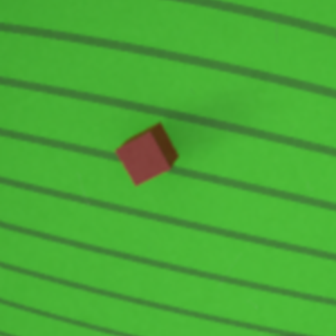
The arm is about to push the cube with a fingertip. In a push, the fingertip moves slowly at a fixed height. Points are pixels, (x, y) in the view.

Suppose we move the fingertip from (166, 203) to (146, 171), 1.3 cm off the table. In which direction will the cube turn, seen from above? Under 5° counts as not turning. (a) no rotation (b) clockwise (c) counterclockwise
b
